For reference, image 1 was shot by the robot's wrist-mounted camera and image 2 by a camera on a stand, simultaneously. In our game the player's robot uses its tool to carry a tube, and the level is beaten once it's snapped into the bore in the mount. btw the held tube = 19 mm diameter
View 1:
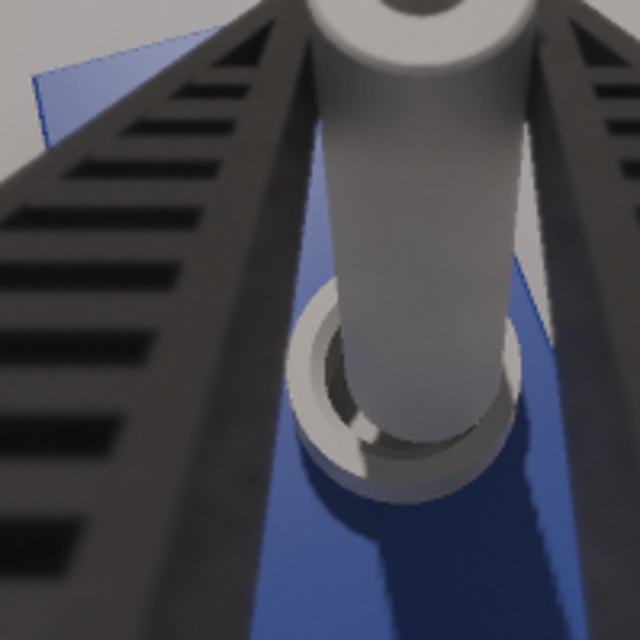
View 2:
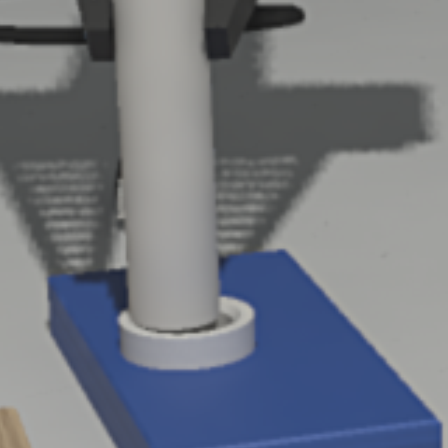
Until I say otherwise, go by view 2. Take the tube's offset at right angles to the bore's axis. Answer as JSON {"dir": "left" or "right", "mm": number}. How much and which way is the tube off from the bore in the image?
{"dir": "left", "mm": 2.4}
